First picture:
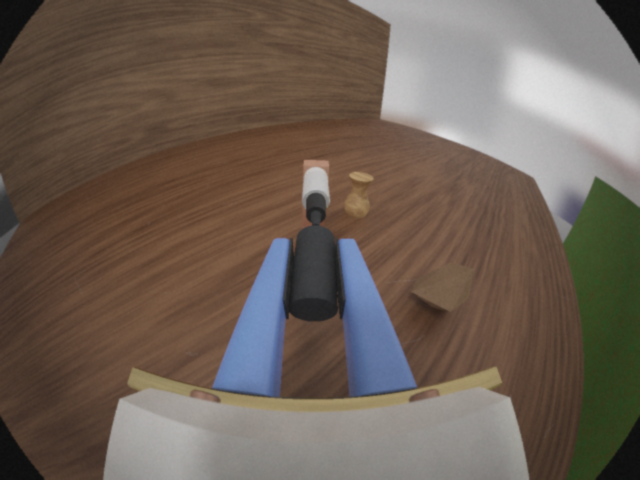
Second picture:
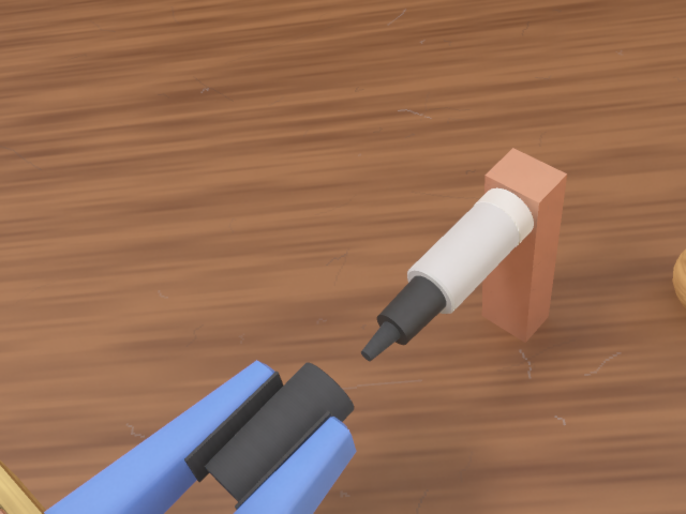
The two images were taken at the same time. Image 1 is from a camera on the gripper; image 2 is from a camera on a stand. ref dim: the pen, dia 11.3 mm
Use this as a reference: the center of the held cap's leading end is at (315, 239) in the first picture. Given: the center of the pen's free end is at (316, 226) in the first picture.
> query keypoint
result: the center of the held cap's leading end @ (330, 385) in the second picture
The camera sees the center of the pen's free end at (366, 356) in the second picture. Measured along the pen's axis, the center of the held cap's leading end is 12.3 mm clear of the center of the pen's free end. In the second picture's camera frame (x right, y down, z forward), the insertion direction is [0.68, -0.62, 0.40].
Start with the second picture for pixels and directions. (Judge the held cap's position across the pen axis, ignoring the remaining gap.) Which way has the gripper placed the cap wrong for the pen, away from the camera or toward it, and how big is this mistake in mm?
Toward the camera, 1.5 mm.
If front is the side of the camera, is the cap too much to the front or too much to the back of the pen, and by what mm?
Too much to the front, 1.5 mm.
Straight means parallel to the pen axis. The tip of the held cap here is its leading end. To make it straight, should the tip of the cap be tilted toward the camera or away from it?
The tip should be tilted 5° away from the camera.
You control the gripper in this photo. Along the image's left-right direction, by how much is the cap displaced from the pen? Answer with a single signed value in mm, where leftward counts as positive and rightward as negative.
+1.1 mm
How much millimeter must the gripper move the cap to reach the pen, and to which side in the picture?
1.1 mm to the right
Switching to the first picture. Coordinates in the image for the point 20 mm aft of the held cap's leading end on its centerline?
(314, 277)
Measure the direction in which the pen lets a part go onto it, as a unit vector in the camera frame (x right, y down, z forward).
[-0.02, -0.61, 0.79]
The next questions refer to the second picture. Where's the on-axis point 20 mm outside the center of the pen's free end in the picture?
(310, 412)
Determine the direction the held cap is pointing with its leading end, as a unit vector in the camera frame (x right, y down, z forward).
[0.68, -0.67, 0.31]
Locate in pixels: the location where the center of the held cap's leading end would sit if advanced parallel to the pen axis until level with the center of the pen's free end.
(364, 351)
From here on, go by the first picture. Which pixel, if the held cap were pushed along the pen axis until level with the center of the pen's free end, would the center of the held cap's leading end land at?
(315, 223)
